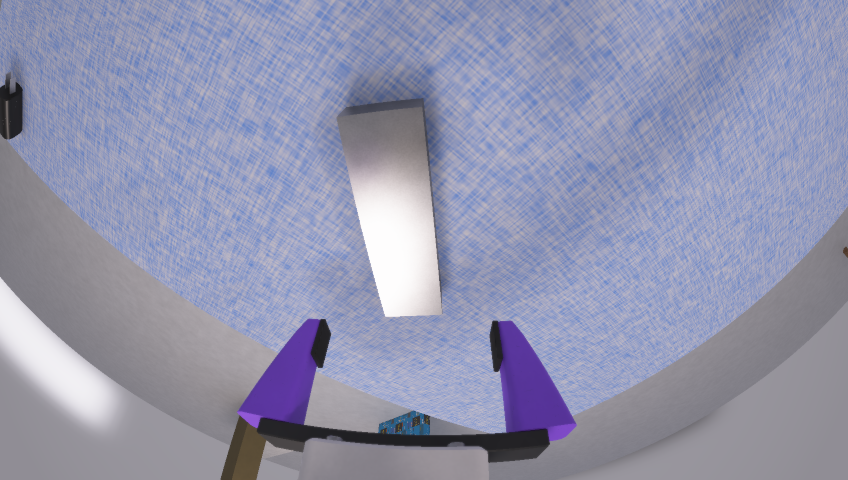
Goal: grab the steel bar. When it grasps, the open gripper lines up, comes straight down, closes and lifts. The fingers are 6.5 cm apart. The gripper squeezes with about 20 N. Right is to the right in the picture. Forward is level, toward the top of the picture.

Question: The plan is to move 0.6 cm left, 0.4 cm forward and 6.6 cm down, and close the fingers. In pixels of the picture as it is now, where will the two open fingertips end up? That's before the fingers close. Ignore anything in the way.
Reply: (345, 224) and (464, 223)

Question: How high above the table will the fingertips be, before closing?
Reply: 0.5 cm

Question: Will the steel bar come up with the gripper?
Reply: Yes

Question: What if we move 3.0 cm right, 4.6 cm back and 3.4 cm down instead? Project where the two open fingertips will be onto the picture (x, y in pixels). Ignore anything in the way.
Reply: (409, 330) and (523, 328)

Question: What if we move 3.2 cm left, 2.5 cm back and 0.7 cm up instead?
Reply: (274, 363) and (409, 374)
